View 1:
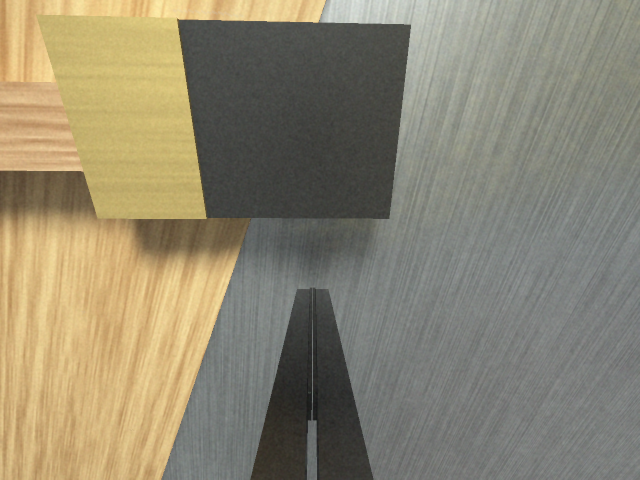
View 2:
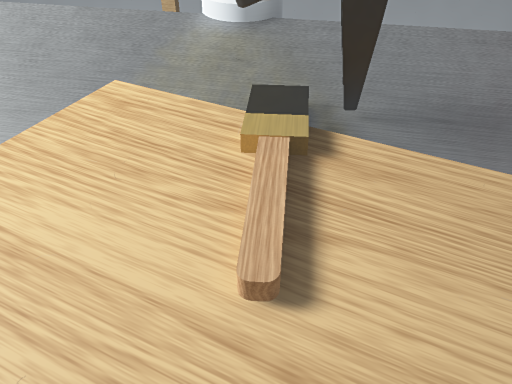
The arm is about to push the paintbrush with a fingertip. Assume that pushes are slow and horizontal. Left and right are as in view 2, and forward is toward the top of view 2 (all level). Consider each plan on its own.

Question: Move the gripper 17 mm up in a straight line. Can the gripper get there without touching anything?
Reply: Yes.

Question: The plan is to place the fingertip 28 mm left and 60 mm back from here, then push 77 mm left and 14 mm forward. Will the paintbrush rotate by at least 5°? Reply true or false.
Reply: true

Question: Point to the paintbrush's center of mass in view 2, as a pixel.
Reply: (273, 148)
